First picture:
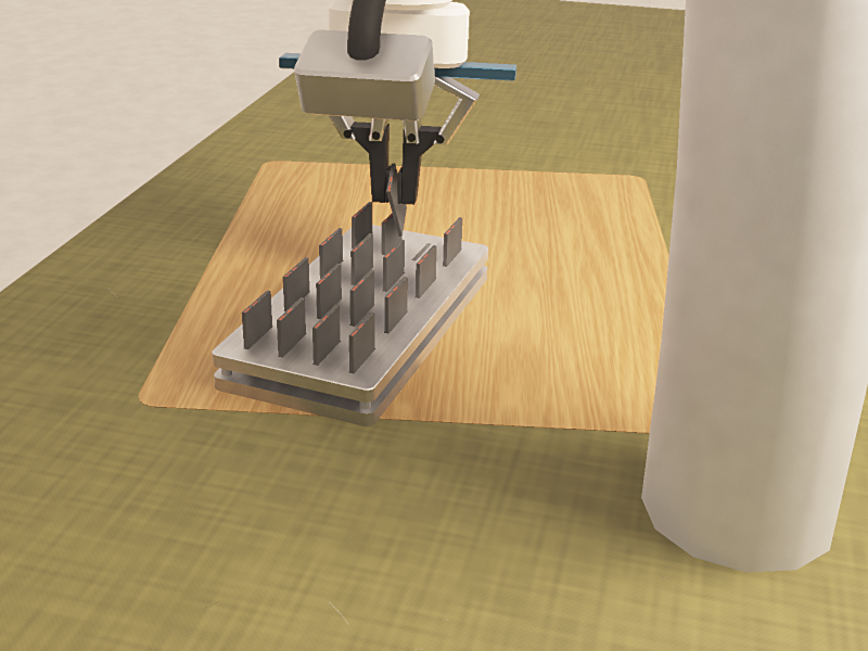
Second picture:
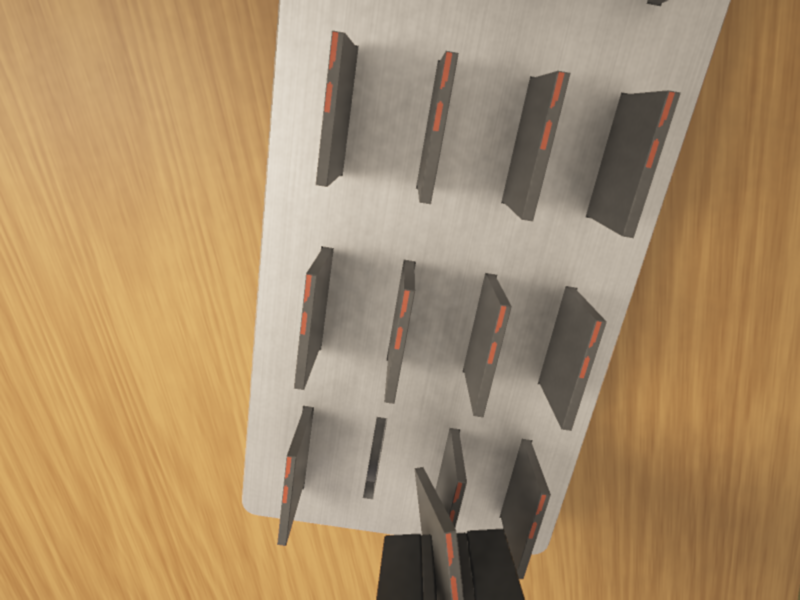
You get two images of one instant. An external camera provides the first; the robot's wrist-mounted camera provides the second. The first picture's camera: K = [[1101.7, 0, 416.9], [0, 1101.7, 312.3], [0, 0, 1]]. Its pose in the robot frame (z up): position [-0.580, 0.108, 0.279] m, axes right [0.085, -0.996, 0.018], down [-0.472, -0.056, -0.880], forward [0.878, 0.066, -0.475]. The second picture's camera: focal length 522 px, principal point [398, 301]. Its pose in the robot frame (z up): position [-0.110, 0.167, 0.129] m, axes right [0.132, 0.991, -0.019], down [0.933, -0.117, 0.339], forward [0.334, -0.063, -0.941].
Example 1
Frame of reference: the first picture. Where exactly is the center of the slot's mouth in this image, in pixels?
[421, 251]

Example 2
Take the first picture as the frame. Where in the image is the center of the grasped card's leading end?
[402, 222]

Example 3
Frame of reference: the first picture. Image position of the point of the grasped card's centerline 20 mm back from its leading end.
[395, 194]

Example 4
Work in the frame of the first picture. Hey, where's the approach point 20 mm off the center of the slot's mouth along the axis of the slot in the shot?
[422, 218]

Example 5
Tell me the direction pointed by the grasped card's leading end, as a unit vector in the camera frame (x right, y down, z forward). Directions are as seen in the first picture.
[0.19, 0.70, 0.69]

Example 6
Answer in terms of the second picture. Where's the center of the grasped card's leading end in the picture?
[424, 518]

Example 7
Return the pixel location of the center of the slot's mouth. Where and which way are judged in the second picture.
[374, 459]

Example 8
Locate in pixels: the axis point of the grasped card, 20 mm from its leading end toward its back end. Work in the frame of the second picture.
[443, 564]

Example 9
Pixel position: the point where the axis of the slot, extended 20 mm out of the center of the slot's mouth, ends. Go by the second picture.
[368, 517]

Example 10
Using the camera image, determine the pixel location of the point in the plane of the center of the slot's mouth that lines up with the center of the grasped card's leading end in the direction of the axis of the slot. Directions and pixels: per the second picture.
[422, 477]

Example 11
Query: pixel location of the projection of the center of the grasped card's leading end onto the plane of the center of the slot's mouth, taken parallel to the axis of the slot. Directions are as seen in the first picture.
[402, 245]

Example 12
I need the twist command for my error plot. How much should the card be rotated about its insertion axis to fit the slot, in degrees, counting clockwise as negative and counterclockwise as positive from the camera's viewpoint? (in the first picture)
-15°

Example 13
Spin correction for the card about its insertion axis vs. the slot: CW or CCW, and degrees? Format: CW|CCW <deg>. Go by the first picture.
CW 15

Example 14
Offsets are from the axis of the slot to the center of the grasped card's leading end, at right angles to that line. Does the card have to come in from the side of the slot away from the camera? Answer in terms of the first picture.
Yes

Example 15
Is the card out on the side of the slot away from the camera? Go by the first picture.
Yes

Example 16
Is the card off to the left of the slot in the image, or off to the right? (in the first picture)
It's off to the left.

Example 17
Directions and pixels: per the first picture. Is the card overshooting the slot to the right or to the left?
left

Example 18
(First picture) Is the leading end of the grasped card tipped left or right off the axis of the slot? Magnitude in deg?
12 degrees right

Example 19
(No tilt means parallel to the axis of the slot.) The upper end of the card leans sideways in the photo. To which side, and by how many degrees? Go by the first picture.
Left, 12°

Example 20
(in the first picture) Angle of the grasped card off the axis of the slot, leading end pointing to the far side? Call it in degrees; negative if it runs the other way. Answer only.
16

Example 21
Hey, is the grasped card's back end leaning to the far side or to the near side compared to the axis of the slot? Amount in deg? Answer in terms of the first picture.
16 degrees to the near side
